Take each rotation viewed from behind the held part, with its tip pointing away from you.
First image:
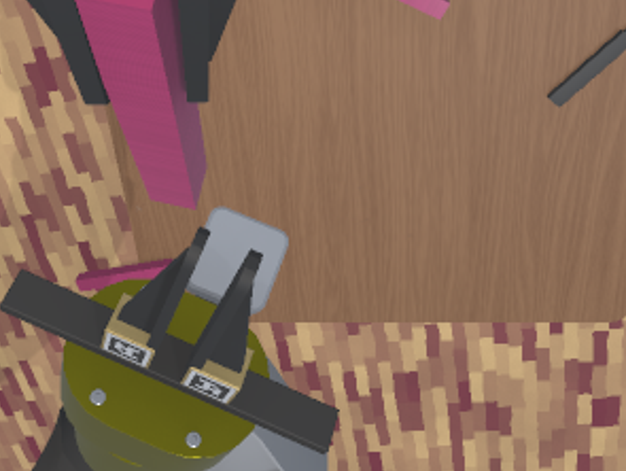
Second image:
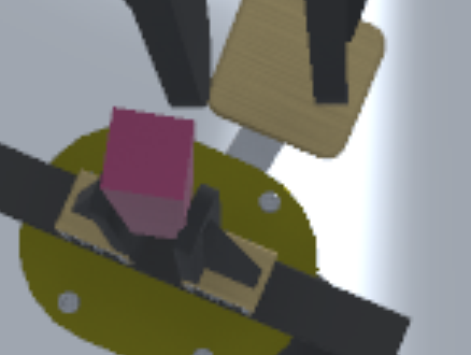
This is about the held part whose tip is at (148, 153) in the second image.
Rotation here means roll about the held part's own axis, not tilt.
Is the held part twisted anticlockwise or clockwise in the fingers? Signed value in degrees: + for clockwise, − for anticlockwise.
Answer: +15
